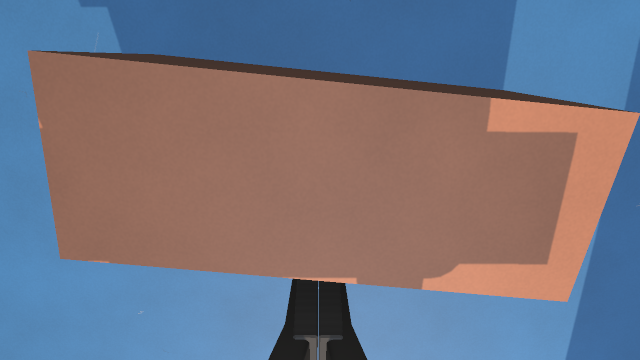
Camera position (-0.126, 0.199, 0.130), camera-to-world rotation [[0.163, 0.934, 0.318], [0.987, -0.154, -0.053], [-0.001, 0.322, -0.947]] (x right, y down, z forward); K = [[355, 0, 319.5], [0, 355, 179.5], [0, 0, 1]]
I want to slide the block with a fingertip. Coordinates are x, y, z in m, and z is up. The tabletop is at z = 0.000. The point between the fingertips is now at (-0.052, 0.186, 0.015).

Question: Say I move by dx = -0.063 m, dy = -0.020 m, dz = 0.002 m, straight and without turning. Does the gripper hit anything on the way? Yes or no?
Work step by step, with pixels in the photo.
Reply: Path of the gripper's tip: (318, 270) to (222, 111)
Height above the table: 0.015 m to 0.017 m
After 0.015 m, a finger hits the block at (316, 214).
Answer: Yes
